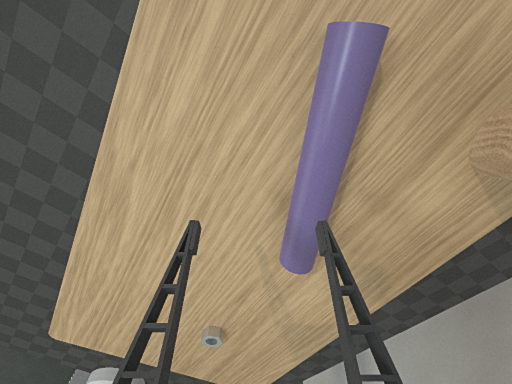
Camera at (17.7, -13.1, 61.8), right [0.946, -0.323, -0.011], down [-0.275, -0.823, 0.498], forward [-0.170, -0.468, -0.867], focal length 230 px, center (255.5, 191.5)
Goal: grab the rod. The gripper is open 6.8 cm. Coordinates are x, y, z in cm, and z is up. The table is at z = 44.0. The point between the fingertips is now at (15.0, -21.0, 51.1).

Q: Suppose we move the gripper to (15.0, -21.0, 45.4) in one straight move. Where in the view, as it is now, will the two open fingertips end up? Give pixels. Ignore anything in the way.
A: (216, 180) and (301, 180)

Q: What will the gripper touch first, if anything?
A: The rod

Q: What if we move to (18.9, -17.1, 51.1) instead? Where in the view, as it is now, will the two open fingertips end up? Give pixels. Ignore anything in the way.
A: (238, 141) and (380, 141)

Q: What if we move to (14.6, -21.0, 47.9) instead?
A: (205, 197) and (301, 198)

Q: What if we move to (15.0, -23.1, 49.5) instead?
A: (218, 233) and (317, 234)

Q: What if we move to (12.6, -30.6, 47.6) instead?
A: (230, 285) and (304, 286)

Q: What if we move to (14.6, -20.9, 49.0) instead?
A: (202, 205) and (304, 205)

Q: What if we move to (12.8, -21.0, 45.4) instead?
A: (192, 187) and (275, 187)

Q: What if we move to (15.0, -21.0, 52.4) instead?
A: (194, 239) and (321, 240)

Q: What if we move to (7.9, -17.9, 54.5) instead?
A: (11, 259) and (162, 260)
